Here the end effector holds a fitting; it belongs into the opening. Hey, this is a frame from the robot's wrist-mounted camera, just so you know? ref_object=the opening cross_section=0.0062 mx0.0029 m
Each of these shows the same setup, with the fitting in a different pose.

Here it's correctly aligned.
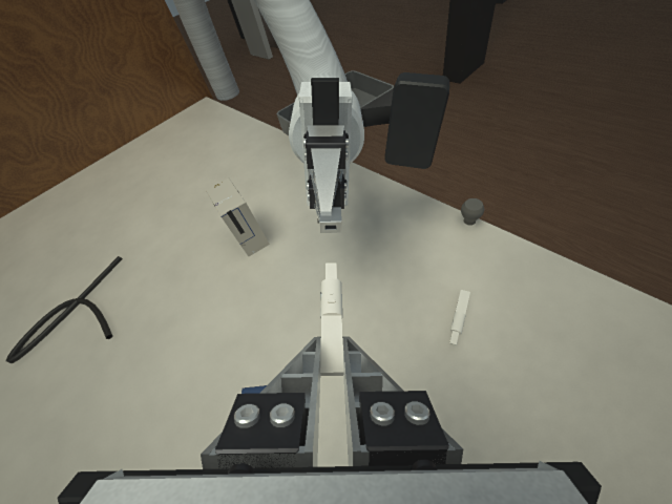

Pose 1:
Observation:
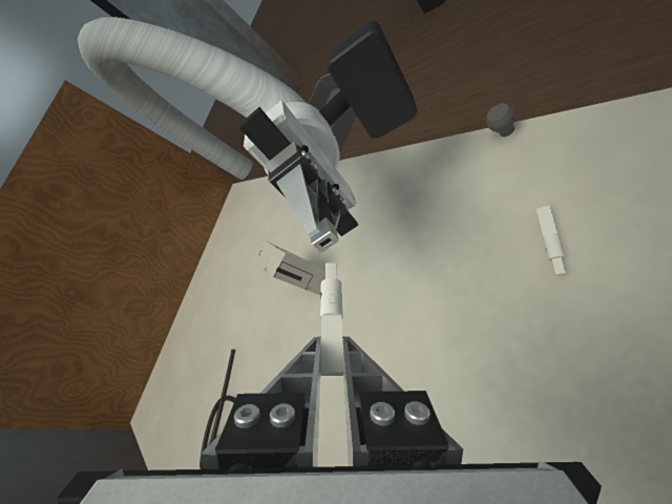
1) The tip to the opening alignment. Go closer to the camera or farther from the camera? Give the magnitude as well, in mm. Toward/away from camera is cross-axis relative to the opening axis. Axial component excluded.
3.3 mm closer
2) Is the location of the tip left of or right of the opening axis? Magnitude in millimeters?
0.1 mm right
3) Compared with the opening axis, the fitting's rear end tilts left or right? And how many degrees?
10 deg left
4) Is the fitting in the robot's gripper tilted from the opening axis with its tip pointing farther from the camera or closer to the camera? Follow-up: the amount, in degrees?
4 deg closer
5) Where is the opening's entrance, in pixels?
(325, 242)

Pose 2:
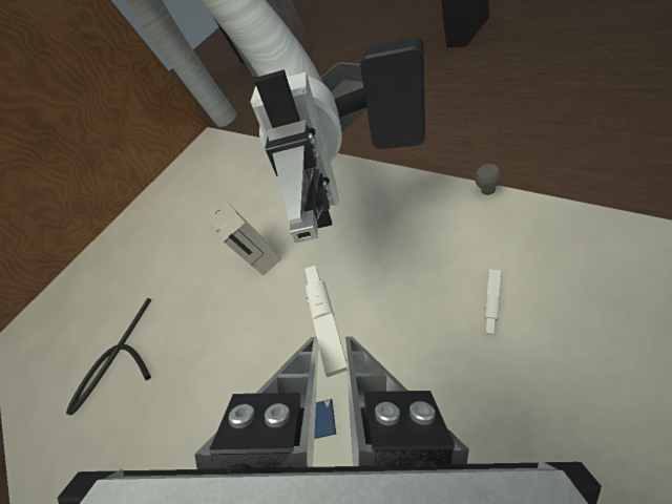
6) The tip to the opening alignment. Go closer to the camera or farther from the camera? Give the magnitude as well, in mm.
10.8 mm closer
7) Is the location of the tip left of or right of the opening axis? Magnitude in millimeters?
3.1 mm right
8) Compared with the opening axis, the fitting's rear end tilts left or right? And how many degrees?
10 deg right
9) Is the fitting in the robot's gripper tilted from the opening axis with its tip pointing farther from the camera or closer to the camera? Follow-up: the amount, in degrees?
2 deg farther
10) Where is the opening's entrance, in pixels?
(303, 235)
